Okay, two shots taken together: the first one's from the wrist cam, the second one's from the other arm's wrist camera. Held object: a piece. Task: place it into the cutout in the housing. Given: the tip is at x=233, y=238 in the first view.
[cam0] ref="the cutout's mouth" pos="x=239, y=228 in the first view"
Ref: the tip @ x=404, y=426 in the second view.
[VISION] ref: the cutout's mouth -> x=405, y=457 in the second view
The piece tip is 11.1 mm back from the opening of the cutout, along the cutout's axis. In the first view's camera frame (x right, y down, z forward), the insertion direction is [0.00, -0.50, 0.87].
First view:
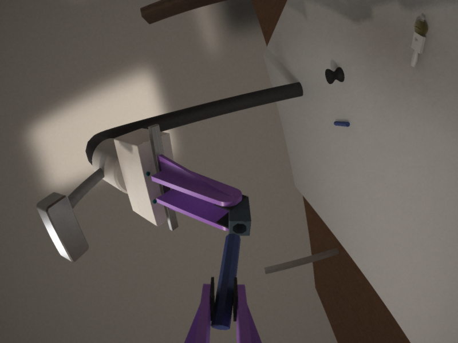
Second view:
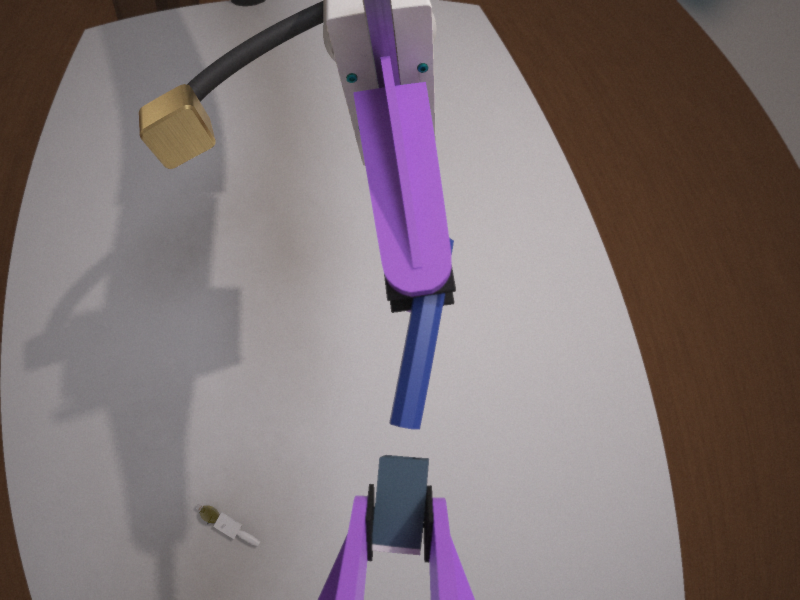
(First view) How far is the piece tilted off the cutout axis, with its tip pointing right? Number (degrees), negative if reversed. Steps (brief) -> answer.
Tip at x=233, y=238
50 mm back along its center line: x=224, y=300
If it were straight, that would be at x=234, y=296
The difference has a component of 10.6 px left
At about 1.67 px/mm, that's 10.6 / 1.67 = 6.3 mm
Its tail end leans asin(6.3 / 50) = 7° that way, so its tip points right
Answer: 7
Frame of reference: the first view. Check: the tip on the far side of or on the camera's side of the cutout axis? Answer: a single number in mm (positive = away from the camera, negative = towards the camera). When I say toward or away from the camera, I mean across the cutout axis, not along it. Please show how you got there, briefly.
The first view: tip at x=233, y=238, cutout at x=239, y=228
The second view: tip at x=404, y=426, cutout at x=405, y=457
Let g be the gap along the axis, d the offset away from the first view's camera, and s the offset to the right in the first view
s ≈ -5.1 mm
In the first view it looks 6.6 mm out along the axis: 0.69 g + 0.72 d + 0.01 s = 6.6
In the second view it looks 10.8 mm out along the axis: 1.0 g + 0.06 s = 10.8
Solving: g = 11.1 mm, d = -1.4 mm
Answer: -1.4
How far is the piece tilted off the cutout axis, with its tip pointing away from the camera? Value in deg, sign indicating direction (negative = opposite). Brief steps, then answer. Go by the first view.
Tip at x=233, y=238
50 mm back along its center line: x=224, y=300
If it were straight, that would be at x=234, y=296
The difference has a component of 4.2 px away from the camera
At about 0.78 px/mm, that's 4.2 / 0.78 = 5.4 mm
Its tail end leans asin(5.4 / 50) = 6° that way, so its tip points towards the camera
Answer: -6
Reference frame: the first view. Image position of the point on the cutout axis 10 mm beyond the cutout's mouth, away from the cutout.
x=240, y=237
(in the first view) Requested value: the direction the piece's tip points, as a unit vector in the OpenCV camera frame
[0.12, -0.59, 0.80]
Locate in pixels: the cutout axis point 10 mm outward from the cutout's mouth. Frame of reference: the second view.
x=408, y=430
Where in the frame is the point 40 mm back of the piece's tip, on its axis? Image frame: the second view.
x=425, y=313
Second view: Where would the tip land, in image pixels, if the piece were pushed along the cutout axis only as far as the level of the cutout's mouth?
x=401, y=458
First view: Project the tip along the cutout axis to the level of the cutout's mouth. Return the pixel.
x=233, y=227
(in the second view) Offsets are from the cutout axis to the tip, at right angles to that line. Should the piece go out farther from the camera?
Yes
